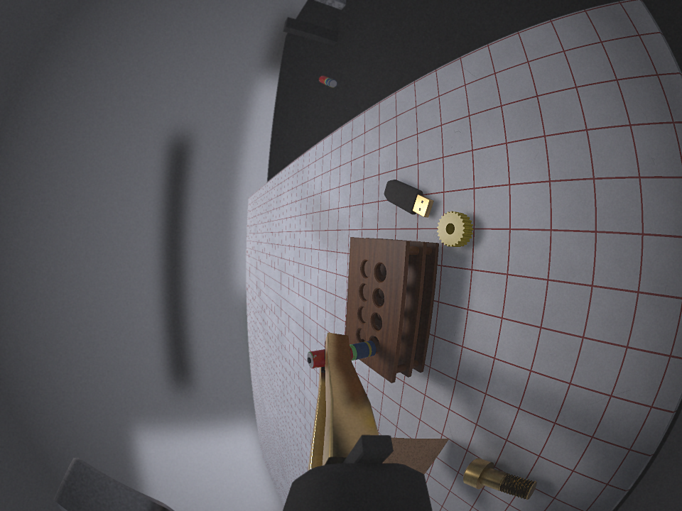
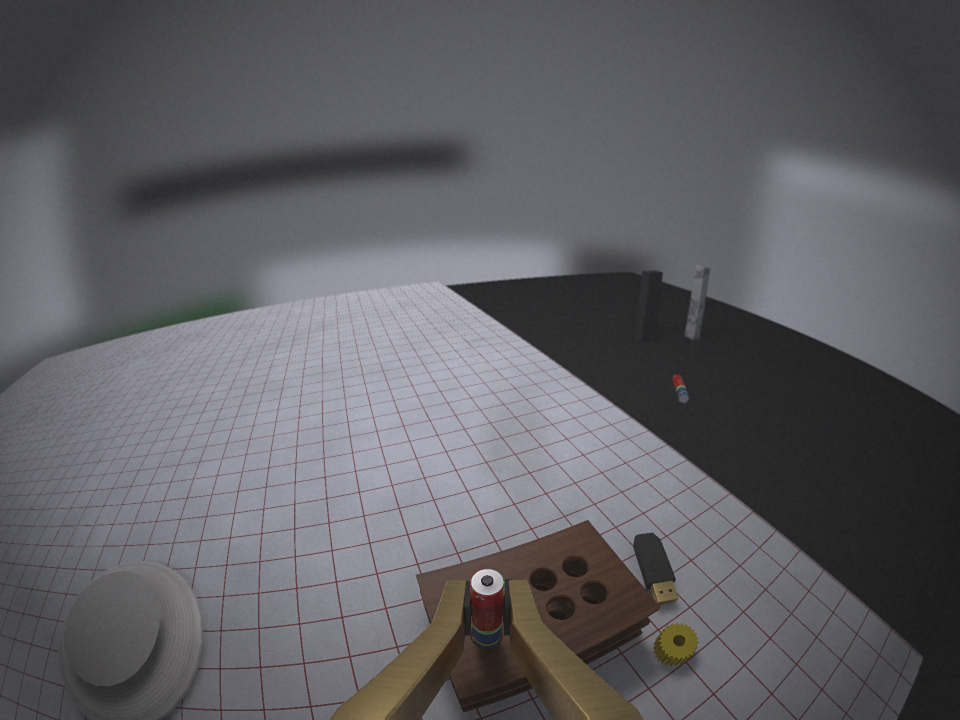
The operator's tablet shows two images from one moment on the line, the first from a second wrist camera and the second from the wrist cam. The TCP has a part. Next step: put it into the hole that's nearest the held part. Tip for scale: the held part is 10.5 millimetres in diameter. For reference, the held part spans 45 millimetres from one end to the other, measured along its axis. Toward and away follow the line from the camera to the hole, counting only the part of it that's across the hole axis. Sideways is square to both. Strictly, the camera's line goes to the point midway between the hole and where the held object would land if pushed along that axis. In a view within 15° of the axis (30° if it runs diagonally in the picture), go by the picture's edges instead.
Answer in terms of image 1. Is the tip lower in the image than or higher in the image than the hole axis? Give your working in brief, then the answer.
Tip at (371, 348), hole at (374, 344)
Gap along the axis ≈ 3.5 mm
Pushed straight in, it lands at (376, 347)
Its miss has a component of 2.8 px down in the image
Scale that way ≈ 1.45 px/mm
Offset = 2.8 / 1.45 = 1.9 mm
Final answer: lower

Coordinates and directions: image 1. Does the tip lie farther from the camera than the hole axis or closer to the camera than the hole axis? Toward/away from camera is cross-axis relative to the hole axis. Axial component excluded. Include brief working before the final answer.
Image 1: tip at (371, 348), hole at (374, 344)
Image 2: tip at (487, 637), hole at (487, 635)
Let g be the gap along the axis, d the offset away from image 1's camera, and s the offset downward in image 1
s ≈ 2.0 mm
In image 1 it looks 1.9 mm out along the axis: 0.83 g + 0.56 d = 1.9
In image 2 it looks 0.1 mm across the axis (right is positive): -0.77 d - 0.64 s = 0.1
Solving: g = 3.5 mm, d = -1.8 mm
Final answer: closer

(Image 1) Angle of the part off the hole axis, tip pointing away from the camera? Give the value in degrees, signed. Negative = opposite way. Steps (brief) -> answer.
If it were straight, the part would be seen about 57° from end-on
It's seen about 57° from end-on
Its rear end leans 57 - 57 = 0°
Final answer: 0

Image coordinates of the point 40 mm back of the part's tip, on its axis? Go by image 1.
(316, 359)

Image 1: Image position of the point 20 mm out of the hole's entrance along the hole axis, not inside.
(348, 350)

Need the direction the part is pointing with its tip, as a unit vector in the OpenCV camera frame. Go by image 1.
[0.88, 0.00, 0.48]

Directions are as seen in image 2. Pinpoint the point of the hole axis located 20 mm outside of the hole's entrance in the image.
(487, 614)

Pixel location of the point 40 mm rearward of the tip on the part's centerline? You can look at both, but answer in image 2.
(487, 588)

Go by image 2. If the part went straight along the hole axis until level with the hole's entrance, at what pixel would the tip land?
(487, 640)

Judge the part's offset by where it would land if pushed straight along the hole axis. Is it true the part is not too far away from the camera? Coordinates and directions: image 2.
Yes
